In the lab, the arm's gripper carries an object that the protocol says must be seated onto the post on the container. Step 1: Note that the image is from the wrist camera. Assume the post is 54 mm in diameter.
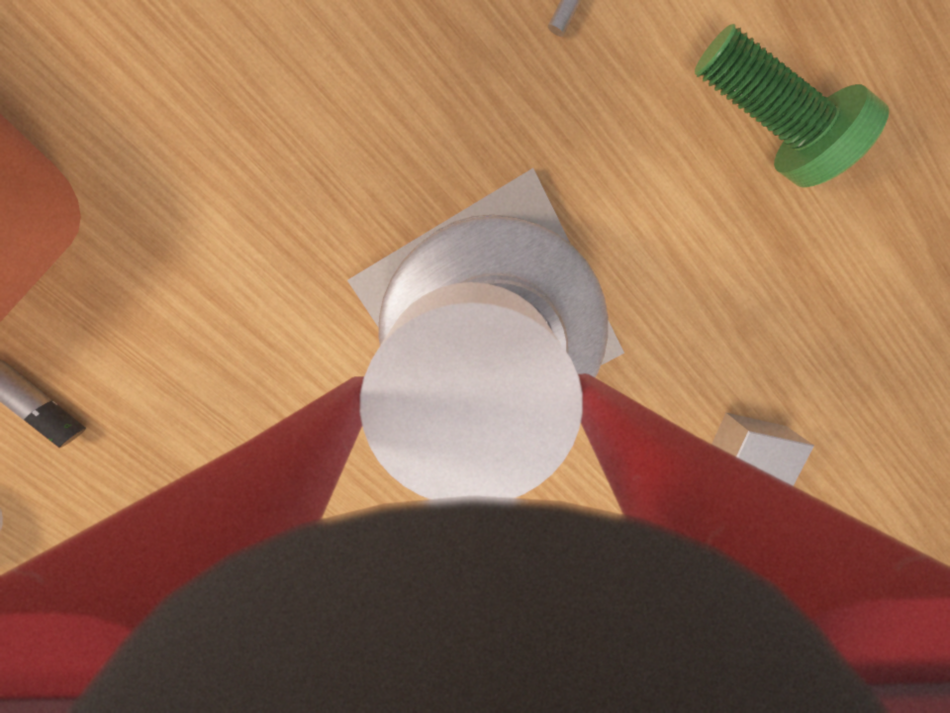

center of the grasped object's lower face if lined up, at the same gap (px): (500, 371)
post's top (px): (496, 352)
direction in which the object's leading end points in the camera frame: [-0.02, -0.31, 0.95]
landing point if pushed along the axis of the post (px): (470, 352)
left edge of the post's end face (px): (428, 360)
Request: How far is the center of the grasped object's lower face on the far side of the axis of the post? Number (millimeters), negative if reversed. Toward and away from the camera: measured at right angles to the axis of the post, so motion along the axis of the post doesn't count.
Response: -1
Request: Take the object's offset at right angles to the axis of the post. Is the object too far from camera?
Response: No
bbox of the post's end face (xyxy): [428, 283, 565, 414]
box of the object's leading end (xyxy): [382, 283, 559, 448]
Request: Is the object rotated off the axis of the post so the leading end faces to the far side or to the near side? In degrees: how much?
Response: 0°
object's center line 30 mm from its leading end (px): (471, 409)
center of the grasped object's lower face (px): (470, 370)
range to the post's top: 17.2 cm
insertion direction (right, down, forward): [-0.02, -0.31, 0.95]
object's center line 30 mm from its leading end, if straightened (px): (471, 409)
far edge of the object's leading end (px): (480, 449)
